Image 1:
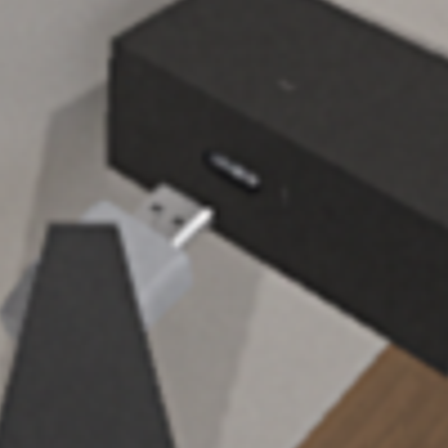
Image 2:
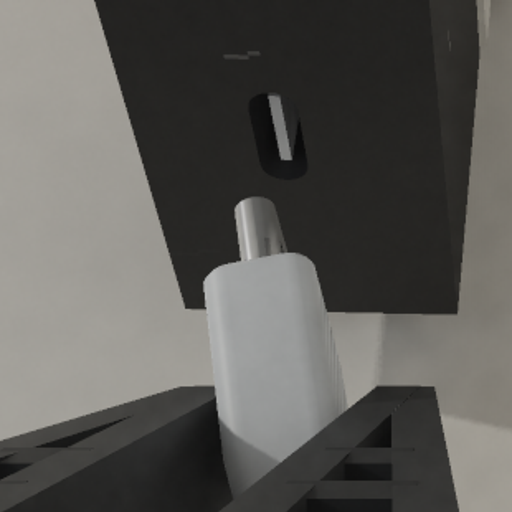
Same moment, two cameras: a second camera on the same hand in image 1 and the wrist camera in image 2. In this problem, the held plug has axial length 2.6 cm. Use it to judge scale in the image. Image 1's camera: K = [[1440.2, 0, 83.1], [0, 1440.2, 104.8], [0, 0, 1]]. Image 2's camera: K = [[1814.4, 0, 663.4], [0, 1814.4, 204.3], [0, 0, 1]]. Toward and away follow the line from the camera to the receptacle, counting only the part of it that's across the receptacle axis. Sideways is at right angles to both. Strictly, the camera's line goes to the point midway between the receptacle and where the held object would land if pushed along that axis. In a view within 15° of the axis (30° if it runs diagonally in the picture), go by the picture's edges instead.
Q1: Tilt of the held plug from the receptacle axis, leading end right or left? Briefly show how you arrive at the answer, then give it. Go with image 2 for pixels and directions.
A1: Leading end at (262, 233)
10 mm back along its center line: (280, 360)
If it were straight, that would be at (240, 362)
The difference has a component of 39.0 px right
At about 16.58 px/mm, that's 39.0 / 16.58 = 2.4 mm
Its tail end leans asin(2.4 / 10) = 14° that way, so its leading end points left
Answer: left

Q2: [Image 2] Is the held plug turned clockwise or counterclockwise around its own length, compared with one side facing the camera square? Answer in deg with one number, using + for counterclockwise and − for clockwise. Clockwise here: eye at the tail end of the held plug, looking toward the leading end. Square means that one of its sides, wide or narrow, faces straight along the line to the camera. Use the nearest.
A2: 5

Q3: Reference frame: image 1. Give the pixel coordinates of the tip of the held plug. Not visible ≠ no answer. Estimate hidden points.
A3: (186, 203)

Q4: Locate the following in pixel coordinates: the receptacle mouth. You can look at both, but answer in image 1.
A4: (230, 172)

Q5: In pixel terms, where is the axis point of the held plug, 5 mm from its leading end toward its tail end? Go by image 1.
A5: (158, 230)

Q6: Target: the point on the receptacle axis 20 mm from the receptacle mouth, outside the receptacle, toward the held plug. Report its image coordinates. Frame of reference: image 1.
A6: (119, 252)

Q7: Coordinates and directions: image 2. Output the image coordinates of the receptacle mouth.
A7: (278, 137)

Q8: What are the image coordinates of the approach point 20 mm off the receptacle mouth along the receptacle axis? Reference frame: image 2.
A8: (235, 388)

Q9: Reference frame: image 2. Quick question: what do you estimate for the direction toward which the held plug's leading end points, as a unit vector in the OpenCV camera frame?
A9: [-0.24, -0.78, 0.58]

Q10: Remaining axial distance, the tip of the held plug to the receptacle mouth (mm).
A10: 8.1 mm

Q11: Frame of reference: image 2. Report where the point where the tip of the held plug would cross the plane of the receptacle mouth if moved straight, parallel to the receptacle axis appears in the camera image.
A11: (278, 137)

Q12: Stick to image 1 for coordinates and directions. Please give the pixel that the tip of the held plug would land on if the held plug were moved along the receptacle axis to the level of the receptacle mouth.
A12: (230, 172)
